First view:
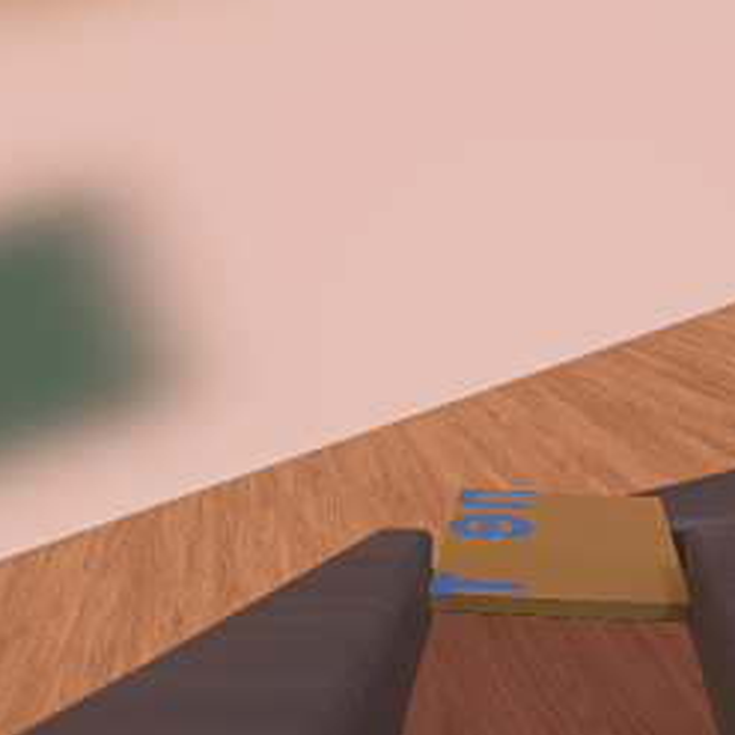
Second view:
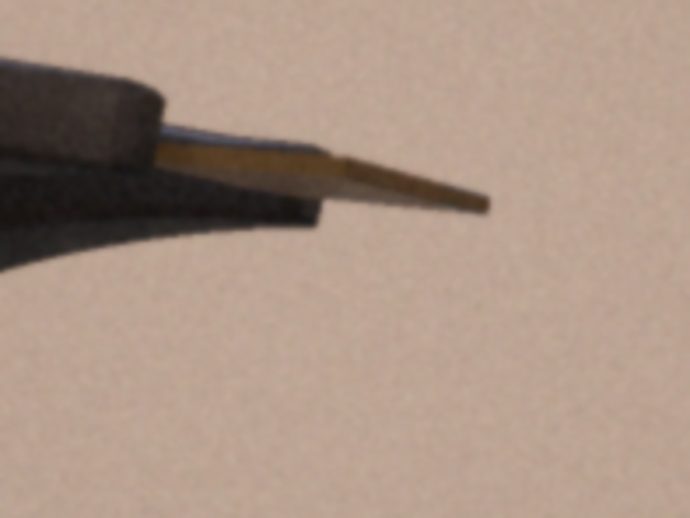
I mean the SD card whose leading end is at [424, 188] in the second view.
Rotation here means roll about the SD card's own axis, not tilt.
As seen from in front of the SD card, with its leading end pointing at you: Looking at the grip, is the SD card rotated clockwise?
No

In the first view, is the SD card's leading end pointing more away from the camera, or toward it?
Away
